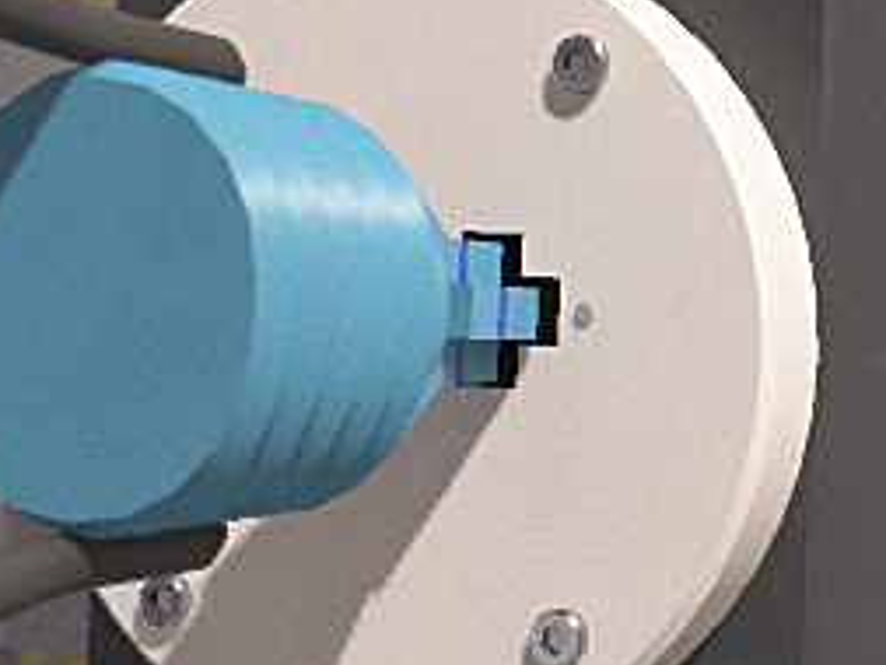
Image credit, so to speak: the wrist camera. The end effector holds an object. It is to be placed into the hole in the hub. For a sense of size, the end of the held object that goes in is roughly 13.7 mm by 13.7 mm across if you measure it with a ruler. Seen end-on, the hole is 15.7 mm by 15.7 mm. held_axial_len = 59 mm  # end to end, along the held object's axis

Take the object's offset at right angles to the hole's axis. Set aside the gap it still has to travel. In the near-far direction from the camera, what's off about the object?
It's too far from the camera.
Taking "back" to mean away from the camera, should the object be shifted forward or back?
forward
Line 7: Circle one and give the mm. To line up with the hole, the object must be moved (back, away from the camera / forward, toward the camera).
Forward, toward the camera, 0.6 mm
